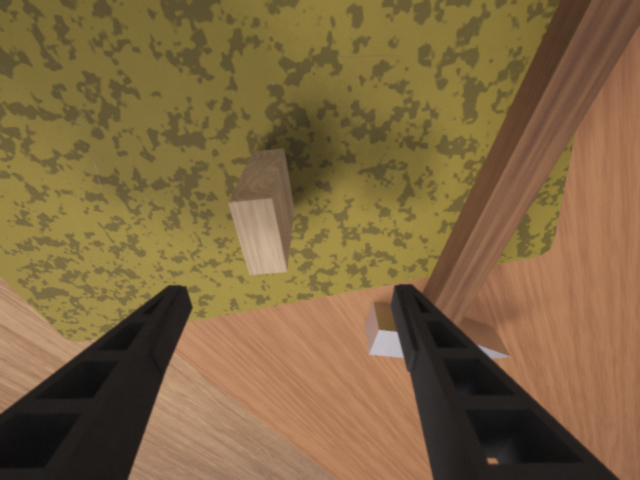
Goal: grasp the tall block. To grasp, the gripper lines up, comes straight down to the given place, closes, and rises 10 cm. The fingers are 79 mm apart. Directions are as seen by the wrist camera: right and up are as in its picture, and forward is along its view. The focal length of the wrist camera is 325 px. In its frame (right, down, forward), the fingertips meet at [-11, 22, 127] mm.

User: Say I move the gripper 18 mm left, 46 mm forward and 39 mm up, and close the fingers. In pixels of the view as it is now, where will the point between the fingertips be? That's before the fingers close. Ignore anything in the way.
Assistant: [265, 208]

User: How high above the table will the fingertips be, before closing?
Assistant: 27 mm

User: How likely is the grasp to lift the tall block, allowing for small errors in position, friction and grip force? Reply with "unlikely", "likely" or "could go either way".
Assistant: likely

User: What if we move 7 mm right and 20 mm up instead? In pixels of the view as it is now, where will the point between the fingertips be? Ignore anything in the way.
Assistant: [310, 245]

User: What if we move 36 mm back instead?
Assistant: [280, 318]

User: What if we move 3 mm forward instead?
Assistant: [292, 294]

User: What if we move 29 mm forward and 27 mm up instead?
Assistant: [296, 229]
